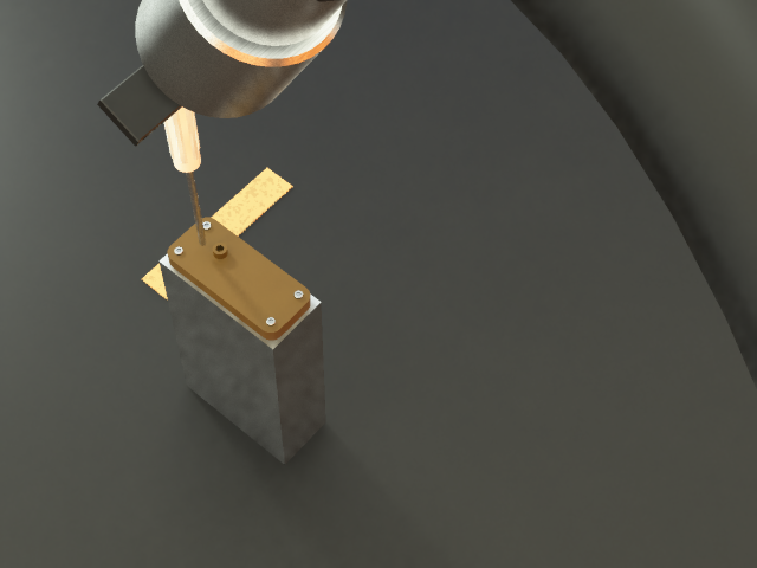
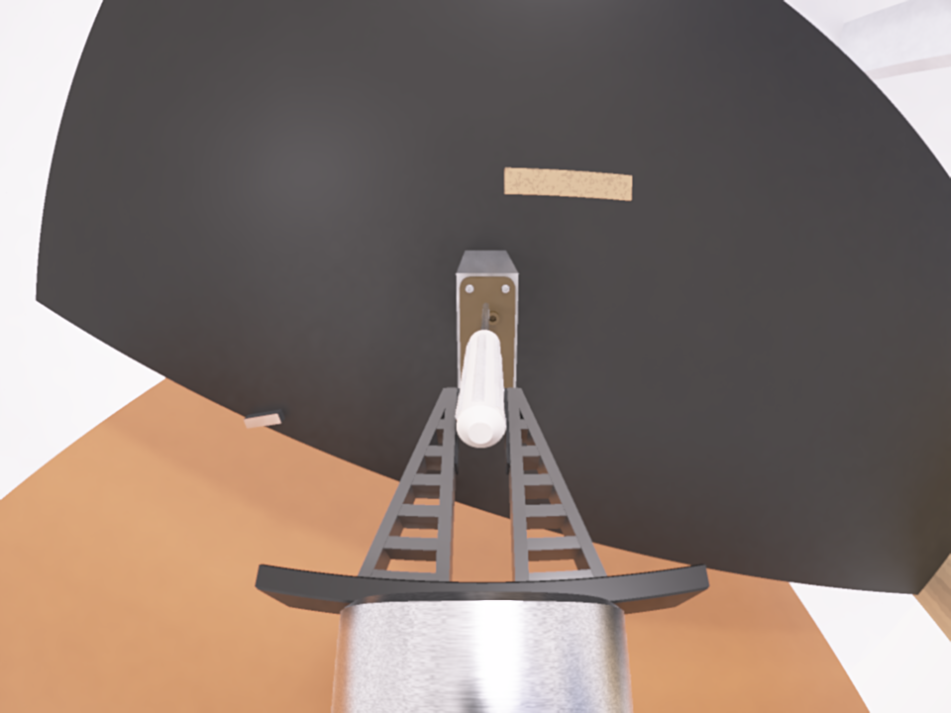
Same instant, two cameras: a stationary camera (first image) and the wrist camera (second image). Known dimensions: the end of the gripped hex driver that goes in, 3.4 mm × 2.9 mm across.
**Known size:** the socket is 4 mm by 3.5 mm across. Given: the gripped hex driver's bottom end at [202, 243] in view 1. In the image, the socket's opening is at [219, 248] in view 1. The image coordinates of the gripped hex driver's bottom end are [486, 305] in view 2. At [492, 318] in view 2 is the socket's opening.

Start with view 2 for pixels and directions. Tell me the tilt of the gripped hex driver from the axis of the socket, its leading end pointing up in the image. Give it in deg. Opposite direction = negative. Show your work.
Leading end at [486, 305]
50 mm back along its center line: [484, 332]
If it were straight, that would be at [487, 332]
The difference has a component of 0.8 px down in the image
At about 2.34 px/mm, that's 0.8 / 2.34 = 0.3 mm
Its rear end leans asin(0.3 / 50) = 0° that way
Answer: 0
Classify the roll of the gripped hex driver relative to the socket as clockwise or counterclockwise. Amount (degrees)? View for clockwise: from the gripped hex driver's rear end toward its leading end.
Hard to tell from this view: somewhere between 5 deg clockwise and 33 deg counterclockwise. A closer look or another angle would help.
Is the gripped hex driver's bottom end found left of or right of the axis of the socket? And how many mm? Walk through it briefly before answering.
Leading end at [486, 305], socket at [492, 318]
Gap along the axis ≈ 1.0 mm
Pushed straight in, it lands at [486, 305]
Its miss has a component of 6.8 px left
Scale that way ≈ 1.91 px/mm
Offset = 6.8 / 1.91 = 3.6 mm
Answer: left, 3.6 mm
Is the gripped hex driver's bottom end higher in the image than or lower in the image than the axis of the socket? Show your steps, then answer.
Leading end at [486, 305], socket at [492, 318]
Gap along the axis ≈ 1.0 mm
Pushed straight in, it lands at [486, 305]
Its miss has a component of 13.7 px up in the image
Scale that way ≈ 1.86 px/mm
Offset = 13.7 / 1.86 = 7.4 mm
Answer: higher
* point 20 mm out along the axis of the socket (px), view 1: [216, 224]
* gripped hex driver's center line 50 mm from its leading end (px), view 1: [191, 182]
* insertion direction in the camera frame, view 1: [-0.01, 0.52, 0.85]
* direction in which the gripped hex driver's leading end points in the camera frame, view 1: [-0.01, 0.50, 0.86]
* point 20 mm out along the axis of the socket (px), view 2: [493, 329]
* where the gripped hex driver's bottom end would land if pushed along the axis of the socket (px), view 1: [203, 244]
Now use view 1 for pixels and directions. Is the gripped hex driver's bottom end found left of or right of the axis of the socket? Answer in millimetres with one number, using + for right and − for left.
-7.4
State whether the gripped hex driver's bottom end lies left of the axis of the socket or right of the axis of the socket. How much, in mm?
left, 7.4 mm
